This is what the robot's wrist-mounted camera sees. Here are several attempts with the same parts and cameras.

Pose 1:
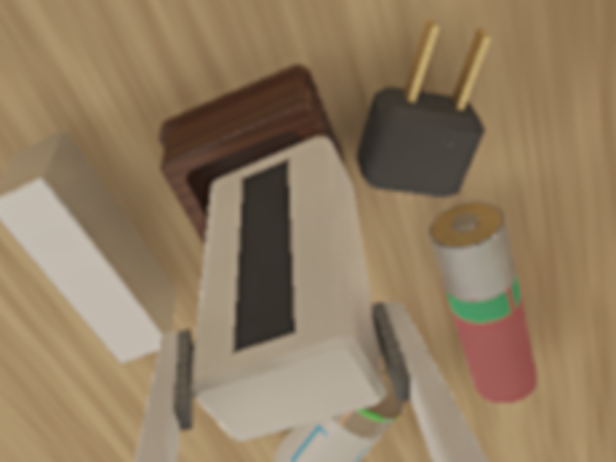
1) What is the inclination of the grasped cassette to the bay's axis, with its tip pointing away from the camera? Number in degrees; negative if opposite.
-5

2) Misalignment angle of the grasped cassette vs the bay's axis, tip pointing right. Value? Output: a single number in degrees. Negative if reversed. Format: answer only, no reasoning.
3

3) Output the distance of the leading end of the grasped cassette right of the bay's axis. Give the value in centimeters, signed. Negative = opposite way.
0.70

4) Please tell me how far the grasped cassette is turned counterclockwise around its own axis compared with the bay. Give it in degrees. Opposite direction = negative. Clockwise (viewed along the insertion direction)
4

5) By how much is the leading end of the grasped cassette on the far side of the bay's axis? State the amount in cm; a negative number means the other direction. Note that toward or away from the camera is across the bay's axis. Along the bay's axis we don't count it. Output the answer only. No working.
-0.28
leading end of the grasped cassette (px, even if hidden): [282, 186]

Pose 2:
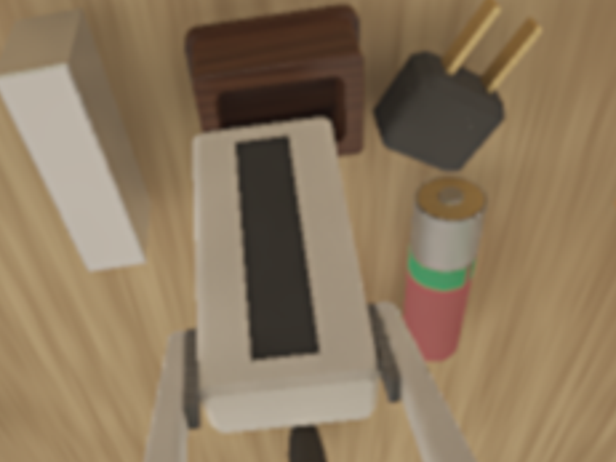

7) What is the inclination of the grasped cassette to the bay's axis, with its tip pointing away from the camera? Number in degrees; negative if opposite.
-8

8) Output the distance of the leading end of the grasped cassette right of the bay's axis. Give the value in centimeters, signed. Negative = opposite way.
-0.53

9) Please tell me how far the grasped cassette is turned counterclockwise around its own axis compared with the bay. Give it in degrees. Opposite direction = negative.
0

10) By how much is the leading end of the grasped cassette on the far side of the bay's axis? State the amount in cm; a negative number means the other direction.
-0.10
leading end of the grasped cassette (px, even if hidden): [264, 152]

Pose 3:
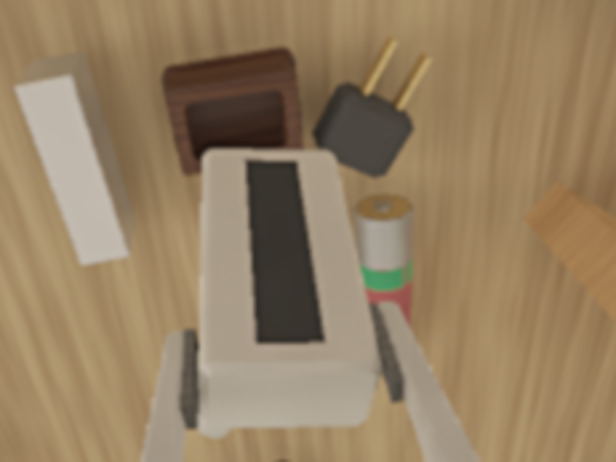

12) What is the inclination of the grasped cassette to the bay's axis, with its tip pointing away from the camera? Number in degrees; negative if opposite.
-11

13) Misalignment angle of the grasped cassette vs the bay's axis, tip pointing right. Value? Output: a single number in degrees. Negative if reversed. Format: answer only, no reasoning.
4

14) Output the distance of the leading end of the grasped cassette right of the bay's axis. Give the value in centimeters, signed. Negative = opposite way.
0.52

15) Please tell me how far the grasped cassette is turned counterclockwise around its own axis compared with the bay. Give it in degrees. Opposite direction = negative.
-10

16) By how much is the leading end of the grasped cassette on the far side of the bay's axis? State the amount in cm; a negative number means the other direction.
-0.59
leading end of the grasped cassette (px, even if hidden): [267, 180]

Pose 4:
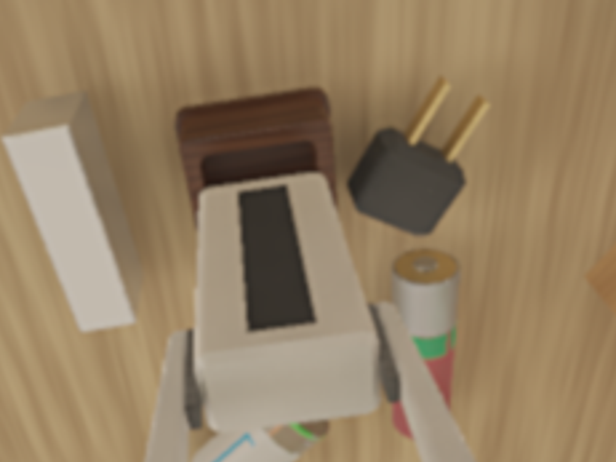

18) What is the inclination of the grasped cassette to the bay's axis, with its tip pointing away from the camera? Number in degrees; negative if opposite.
0

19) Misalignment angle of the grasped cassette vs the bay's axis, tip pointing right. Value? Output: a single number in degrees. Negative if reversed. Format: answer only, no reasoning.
0

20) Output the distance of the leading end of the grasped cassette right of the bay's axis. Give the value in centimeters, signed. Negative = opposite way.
0.00

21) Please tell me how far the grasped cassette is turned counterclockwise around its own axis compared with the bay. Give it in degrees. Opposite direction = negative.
0

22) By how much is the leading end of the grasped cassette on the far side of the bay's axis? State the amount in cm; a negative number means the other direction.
0.00
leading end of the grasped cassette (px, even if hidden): [265, 212]

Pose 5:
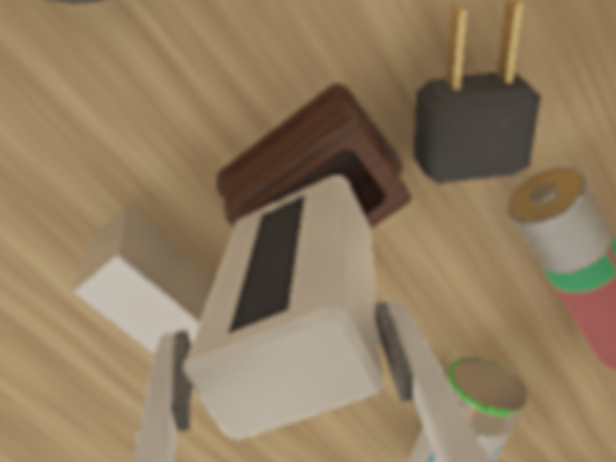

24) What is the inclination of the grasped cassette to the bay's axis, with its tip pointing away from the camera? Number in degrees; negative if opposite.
9

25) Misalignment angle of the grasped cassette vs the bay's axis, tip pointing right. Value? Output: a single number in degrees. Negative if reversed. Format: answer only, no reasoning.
9

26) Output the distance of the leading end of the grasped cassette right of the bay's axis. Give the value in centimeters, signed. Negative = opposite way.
-0.52

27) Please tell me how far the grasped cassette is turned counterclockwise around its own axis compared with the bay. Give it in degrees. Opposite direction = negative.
-10

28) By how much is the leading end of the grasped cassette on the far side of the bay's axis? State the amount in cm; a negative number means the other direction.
0.17
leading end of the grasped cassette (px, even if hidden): [302, 228]
